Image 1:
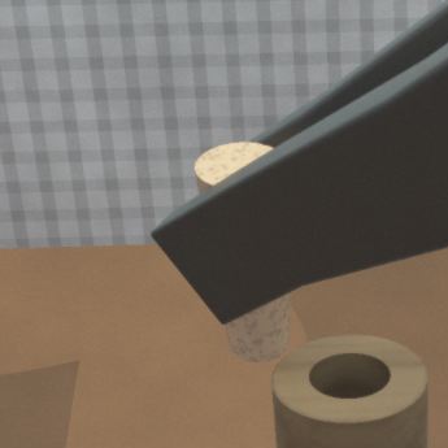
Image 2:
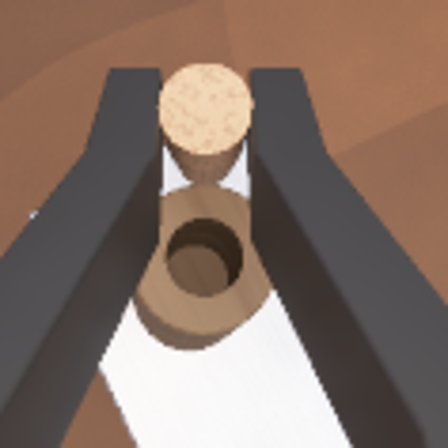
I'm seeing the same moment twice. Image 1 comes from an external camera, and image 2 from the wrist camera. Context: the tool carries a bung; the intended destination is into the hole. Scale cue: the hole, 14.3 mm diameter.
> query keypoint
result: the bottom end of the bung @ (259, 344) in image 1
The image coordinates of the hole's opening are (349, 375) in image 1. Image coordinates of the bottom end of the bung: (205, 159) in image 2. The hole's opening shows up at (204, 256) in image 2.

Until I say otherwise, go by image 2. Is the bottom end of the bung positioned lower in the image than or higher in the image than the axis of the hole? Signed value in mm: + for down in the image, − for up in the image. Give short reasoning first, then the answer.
Tip at (205, 159), hole at (204, 256)
Gap along the axis ≈ 1.5 mm
Pushed straight in, it lands at (204, 161)
Its miss has a component of 95.8 px up in the image
Scale that way ≈ 5.36 px/mm
Offset = 95.8 / 5.36 = 17.9 mm
Answer: -17.9

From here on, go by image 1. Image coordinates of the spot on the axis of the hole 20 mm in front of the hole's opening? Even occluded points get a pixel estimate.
(346, 276)

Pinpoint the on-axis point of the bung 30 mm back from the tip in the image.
(243, 198)

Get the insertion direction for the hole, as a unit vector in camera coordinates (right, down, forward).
[-0.01, 0.80, 0.60]

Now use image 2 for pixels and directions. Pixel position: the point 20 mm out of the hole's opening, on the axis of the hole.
(211, 240)

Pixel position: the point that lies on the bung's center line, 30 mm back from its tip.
(205, 118)

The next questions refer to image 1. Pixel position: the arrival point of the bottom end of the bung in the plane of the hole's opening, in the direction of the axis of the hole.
(260, 352)
